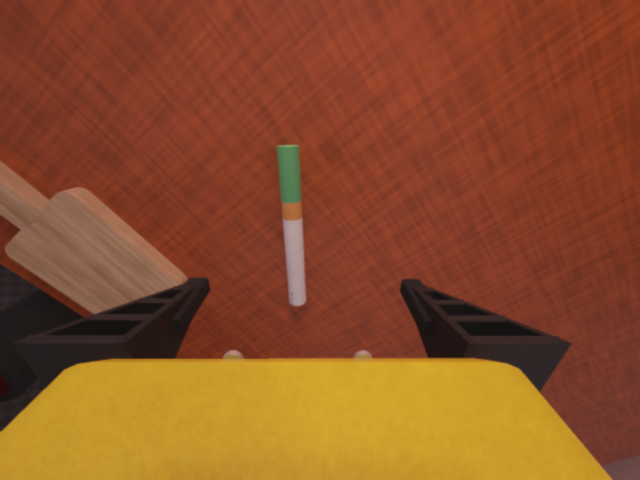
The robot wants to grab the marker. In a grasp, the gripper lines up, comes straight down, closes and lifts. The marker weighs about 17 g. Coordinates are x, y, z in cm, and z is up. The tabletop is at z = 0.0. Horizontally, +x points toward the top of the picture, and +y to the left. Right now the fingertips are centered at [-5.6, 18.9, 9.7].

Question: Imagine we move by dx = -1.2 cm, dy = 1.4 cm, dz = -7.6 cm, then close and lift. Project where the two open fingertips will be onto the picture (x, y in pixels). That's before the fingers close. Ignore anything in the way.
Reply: [232, 239] and [350, 241]

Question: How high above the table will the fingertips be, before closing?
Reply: 2.1 cm

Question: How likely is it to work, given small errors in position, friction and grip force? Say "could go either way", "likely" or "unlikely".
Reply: unlikely

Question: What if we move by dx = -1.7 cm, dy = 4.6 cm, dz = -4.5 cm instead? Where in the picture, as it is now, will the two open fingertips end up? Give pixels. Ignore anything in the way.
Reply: [172, 265] and [309, 266]

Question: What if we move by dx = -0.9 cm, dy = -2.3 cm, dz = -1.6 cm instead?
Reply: [264, 279] and [428, 280]

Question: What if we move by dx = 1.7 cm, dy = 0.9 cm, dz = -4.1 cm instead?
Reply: [216, 221] and [368, 223]

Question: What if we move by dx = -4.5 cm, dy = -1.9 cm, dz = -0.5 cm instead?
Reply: [261, 341] and [419, 341]
